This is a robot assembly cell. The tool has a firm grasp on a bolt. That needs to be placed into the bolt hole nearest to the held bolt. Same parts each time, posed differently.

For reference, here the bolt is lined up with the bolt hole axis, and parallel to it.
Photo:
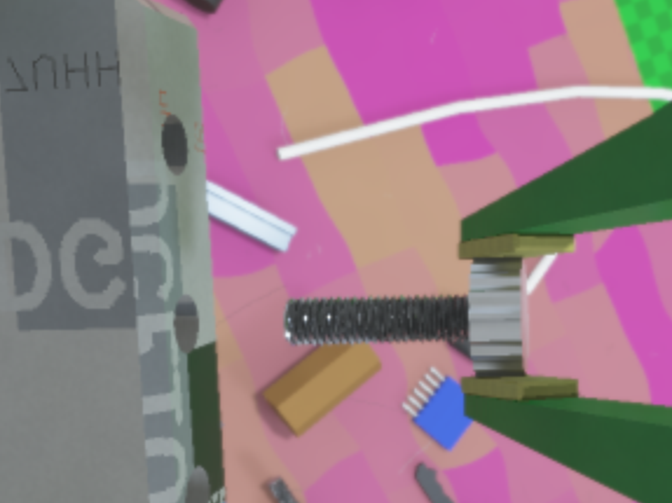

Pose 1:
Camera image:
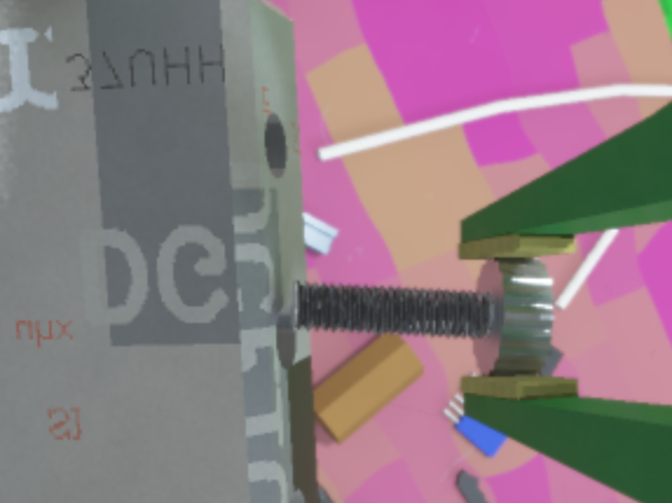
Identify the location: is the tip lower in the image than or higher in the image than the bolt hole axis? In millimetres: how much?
3.7 mm higher
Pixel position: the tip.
(292, 305)

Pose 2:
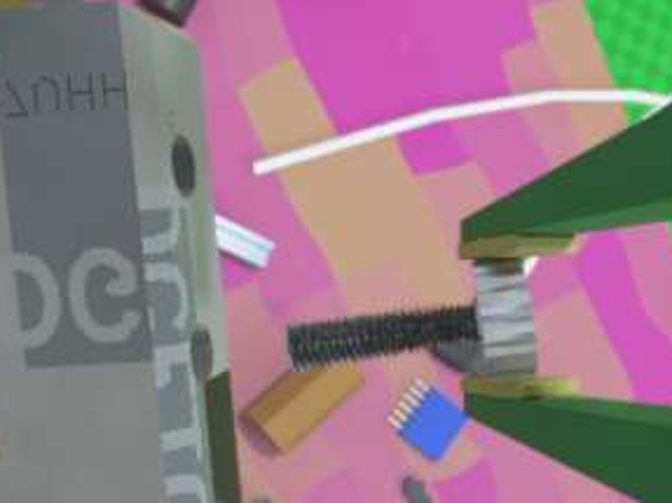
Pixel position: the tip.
(289, 348)
